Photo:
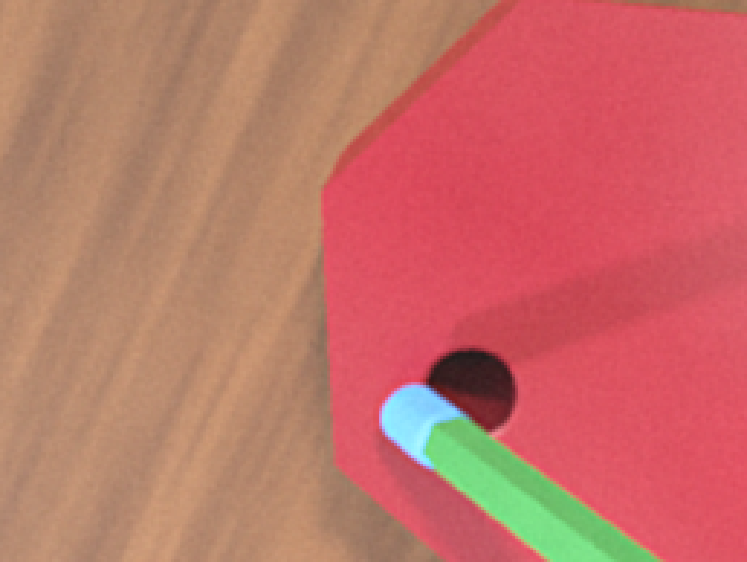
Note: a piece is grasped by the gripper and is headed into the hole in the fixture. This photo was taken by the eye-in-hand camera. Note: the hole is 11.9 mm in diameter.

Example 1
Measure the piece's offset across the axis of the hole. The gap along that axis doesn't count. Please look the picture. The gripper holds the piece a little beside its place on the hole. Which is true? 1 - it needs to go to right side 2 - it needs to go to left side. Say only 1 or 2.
1
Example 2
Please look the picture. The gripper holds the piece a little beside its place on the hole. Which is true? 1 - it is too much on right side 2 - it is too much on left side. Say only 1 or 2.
2
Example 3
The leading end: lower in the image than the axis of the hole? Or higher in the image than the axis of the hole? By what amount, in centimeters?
0.07 cm higher
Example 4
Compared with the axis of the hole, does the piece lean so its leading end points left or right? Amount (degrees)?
25° left
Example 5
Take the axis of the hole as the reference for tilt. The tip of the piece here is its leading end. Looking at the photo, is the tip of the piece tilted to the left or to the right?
To the left.
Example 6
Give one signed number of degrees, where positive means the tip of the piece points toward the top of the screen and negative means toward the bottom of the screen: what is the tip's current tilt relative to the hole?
9
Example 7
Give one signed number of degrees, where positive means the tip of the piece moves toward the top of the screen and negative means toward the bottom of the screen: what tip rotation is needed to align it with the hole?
-9
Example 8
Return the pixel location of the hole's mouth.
(471, 393)
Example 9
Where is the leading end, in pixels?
(408, 412)
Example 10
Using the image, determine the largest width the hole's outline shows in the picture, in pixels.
94
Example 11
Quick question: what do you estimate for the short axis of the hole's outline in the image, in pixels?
87
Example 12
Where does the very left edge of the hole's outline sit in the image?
(425, 397)
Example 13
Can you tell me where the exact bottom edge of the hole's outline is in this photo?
(476, 437)
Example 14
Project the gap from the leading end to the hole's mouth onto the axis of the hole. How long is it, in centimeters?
Can't tell exactly when looking along the axis: about 0.00 to 1.90 cm. A look from the side would help.
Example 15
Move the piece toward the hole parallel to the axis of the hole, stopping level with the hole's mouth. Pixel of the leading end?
(409, 392)
